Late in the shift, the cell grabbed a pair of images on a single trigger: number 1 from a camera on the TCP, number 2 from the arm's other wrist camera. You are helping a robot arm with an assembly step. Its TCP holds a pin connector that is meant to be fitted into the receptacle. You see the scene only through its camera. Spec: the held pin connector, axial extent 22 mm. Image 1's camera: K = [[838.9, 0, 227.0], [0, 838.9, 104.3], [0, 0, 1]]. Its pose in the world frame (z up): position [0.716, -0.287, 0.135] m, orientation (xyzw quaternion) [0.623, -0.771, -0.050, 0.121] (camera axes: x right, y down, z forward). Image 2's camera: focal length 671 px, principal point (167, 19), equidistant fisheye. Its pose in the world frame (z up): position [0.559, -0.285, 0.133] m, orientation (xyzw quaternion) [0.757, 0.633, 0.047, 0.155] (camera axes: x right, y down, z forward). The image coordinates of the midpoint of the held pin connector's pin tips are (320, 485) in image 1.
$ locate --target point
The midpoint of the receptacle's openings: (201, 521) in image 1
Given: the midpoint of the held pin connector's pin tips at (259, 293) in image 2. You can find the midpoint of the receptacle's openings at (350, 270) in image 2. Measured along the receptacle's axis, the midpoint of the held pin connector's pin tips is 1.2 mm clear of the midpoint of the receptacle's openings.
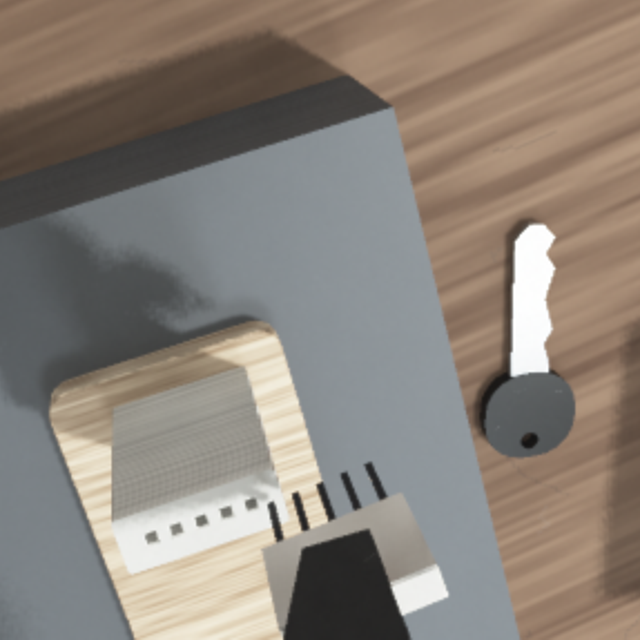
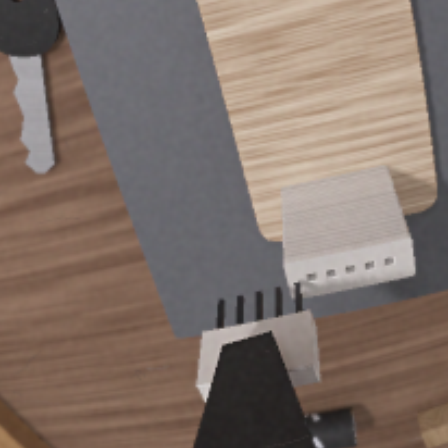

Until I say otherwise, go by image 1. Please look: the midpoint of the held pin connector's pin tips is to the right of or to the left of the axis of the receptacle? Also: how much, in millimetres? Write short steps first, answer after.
Leading end at (320, 485), receptacle at (201, 521)
Gap along the axis ≈ 1.2 mm
Pushed straight in, it lands at (318, 479)
Its miss has a component of 123.5 px to the right
Scale that way ≈ 7.45 px/mm
Offset = 123.5 / 7.45 = 16.6 mm
Answer: 16.6 mm right
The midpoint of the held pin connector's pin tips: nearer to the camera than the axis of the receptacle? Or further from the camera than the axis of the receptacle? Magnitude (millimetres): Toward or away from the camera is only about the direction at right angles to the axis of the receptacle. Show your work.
Image 1: leading end at (320, 485), receptacle at (201, 521)
Image 2: leading end at (259, 293), receptacle at (350, 270)
Let g be the gap along the axis, d the offset away from image 1's camera, and s the offset to the right in image 1
s ≈ 16.6 mm
In image 1 it looks -1.7 mm out along the axis: 0.64 g + 0.76 d - 0.08 s = -1.7
In image 2 it looks 1.2 mm out along the axis: 0.63 g - 0.77 d - 0.05 s = 1.2
Solving: g = 1.3 mm, d = -1.6 mm
Answer: 1.6 mm nearer
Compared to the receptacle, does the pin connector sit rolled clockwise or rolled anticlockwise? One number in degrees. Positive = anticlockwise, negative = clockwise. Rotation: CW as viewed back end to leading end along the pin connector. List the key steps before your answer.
Across its leading end, its midline runs from (267, 506) to (372, 464)
Matched to the receptacle, that would run from (266, 503) to (373, 467)
So it's rolled about 4° anticlockwise
Answer: 4
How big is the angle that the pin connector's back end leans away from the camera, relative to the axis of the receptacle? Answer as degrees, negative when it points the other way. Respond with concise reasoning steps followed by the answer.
If it were straight, the pin connector would be seen about 40° from end-on
It's seen about 38° from end-on
Its back end leans 40 - 38 = 2° nearer to the camera, so its leading end points further from the camera
Answer: -2
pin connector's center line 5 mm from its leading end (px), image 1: (328, 510)
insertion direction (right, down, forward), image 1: [-0.12, -0.23, 0.97]
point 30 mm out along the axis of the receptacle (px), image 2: (370, 396)
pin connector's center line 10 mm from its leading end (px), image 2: (259, 332)
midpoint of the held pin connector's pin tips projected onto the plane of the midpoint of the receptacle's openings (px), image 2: (259, 289)
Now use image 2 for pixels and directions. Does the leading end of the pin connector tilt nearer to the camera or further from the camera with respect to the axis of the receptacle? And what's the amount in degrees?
2° nearer
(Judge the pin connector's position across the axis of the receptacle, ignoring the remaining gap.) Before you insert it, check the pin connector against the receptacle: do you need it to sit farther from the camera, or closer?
Closer
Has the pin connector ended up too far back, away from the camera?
Yes
